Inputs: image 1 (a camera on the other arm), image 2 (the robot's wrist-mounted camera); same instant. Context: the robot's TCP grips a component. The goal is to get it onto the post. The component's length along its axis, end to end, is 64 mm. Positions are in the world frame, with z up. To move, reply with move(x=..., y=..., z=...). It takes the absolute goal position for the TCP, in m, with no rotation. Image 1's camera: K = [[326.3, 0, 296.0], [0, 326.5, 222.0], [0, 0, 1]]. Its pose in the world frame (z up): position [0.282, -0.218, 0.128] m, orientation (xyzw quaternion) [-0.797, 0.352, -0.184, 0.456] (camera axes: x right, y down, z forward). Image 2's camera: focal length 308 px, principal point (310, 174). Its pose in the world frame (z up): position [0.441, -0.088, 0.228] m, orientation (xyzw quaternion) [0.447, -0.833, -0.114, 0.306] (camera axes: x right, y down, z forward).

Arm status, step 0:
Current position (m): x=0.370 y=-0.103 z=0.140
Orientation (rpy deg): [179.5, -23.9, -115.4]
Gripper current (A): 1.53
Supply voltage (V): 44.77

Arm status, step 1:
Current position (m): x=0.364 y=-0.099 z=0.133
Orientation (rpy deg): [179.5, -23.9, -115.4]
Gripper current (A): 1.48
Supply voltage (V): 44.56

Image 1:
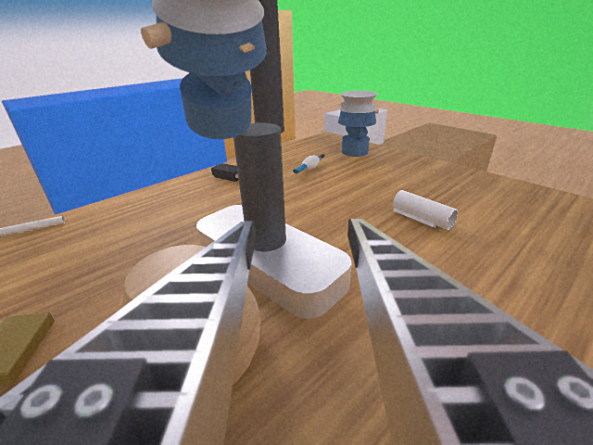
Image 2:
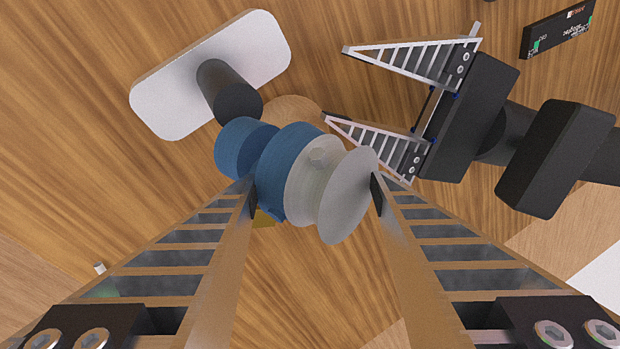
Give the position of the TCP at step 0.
x=0.370 y=-0.103 z=0.140
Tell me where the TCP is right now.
x=0.364 y=-0.099 z=0.133
